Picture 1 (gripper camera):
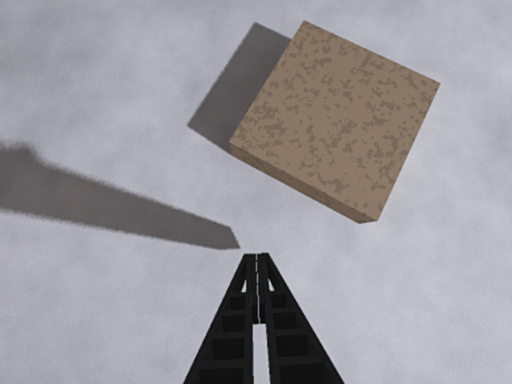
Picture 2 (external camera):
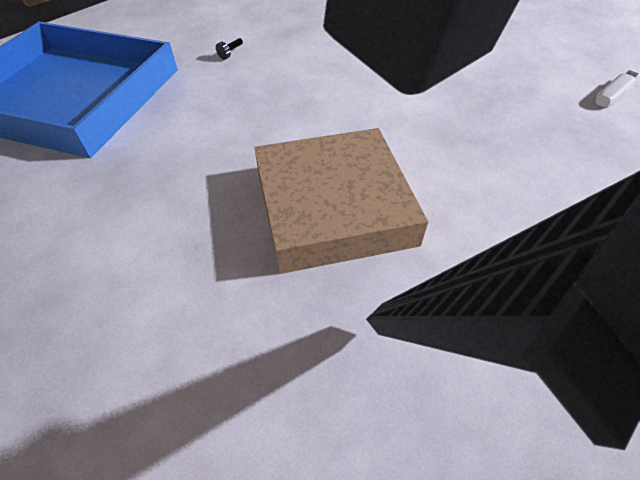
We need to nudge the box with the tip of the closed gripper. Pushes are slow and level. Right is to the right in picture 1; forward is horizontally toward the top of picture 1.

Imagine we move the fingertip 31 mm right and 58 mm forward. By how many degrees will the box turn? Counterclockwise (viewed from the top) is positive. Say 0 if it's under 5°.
0

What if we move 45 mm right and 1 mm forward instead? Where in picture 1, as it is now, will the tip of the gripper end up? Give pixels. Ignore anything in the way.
[347, 258]
